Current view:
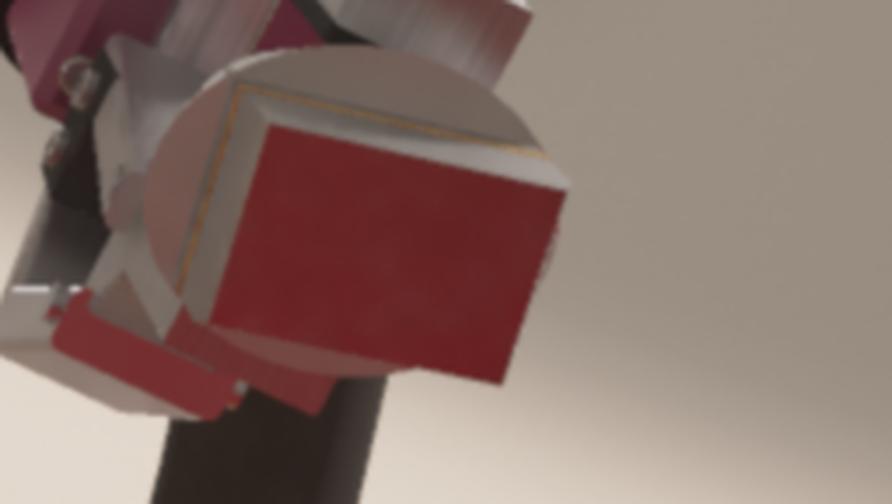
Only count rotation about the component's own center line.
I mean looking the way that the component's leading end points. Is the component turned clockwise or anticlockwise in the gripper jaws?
Clockwise

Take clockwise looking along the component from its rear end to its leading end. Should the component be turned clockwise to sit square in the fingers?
No

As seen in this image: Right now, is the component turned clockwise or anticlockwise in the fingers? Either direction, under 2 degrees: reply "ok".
Anticlockwise
